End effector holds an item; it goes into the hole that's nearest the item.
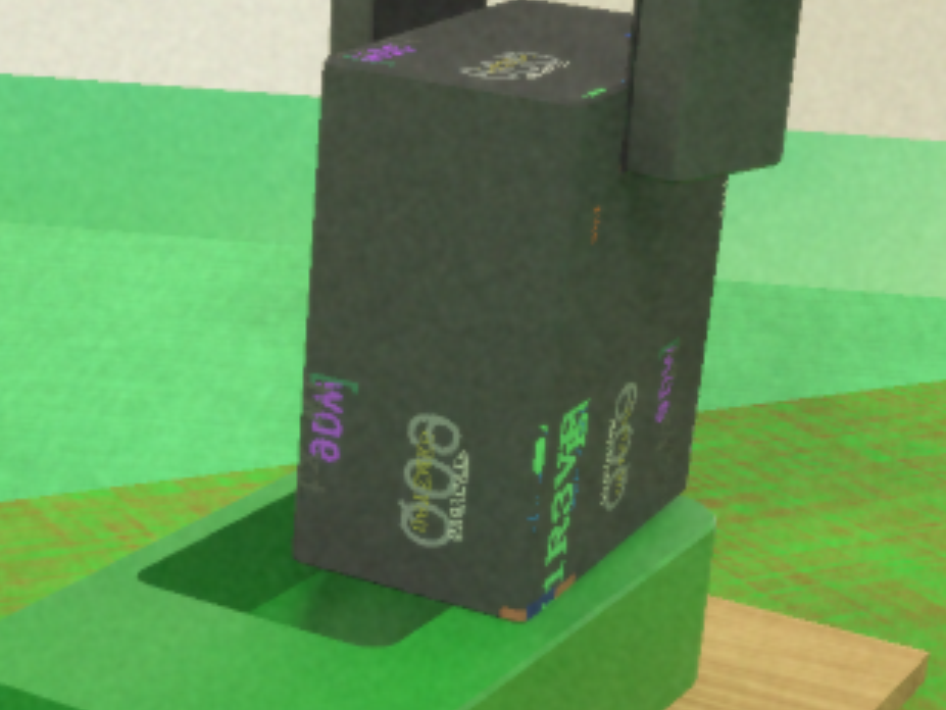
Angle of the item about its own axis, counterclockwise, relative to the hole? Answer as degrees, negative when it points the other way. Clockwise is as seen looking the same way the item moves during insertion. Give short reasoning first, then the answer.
Across its lower end, its midline runs from [391, 496] to [609, 552]
Matched to the hole, that would run from [393, 494] to [607, 554]
So it's rolled about 3° counterclockwise
So: 3

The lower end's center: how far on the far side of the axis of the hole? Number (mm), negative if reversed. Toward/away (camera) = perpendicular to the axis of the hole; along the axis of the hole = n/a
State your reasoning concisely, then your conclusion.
Lower end at [497, 523], hole at [373, 542]
Gap along the axis ≈ 1.0 mm
Pushed straight in, it lands at [497, 530]
Its miss has a component of 21.3 px to the far side
Scale that way ≈ 2.57 px/mm
Offset = 21.3 / 2.57 = 8.3 mm
So: 8.3

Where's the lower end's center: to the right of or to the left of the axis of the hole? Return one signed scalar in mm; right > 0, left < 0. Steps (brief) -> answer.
Lower end at [497, 523], hole at [373, 542]
Gap along the axis ≈ 1.0 mm
Pushed straight in, it lands at [497, 530]
Its miss has a component of 122.6 px right
Scale that way ≈ 7.13 px/mm
Offset = 122.6 / 7.13 = 17.2 mm
So: 17.2

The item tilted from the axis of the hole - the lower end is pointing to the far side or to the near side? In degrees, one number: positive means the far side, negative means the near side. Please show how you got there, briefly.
Lower end at [497, 523]
50 mm back along its center line: [533, 177]
If it were straight, that would be at [527, 174]
The difference has a component of 2.0 px to the near side
At about 1.64 px/mm, that's 2.0 / 1.64 = 1.2 mm
Its top leans asin(1.2 / 50) = 1° that way, so its lower end points to the far side
So: 1

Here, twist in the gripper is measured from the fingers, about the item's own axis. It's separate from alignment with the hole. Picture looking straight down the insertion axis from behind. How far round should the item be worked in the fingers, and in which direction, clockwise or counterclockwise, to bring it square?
18° clockwise

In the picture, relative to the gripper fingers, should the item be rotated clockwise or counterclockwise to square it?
It should be rotated clockwise.

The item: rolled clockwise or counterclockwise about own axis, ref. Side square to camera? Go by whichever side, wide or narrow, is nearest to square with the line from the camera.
Clockwise

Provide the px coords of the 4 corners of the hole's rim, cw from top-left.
[124, 578], [366, 453], [599, 510], [381, 653]

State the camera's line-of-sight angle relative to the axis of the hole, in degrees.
69 degrees

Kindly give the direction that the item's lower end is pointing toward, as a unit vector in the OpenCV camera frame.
[-0.05, 0.91, 0.41]

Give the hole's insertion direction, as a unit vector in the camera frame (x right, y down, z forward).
[-0.04, 0.92, 0.39]

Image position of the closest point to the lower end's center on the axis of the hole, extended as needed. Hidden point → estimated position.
[373, 535]

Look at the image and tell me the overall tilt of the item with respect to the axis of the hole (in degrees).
2 degrees
